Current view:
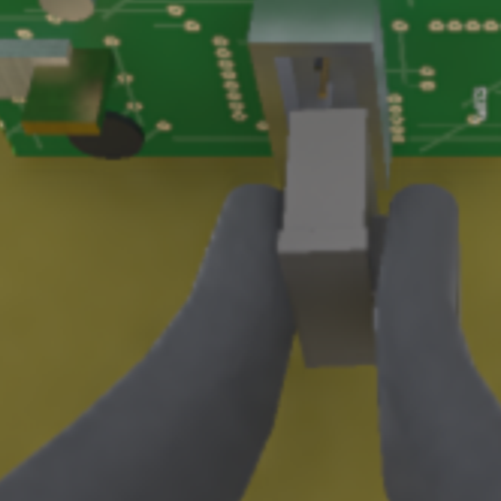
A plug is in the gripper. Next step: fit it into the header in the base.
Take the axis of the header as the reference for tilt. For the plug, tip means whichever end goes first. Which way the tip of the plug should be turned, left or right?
It should be turned to the right.
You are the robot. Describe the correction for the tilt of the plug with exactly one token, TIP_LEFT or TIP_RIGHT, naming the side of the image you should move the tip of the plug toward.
TIP_RIGHT
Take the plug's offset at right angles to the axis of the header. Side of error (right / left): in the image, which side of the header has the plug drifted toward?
Right
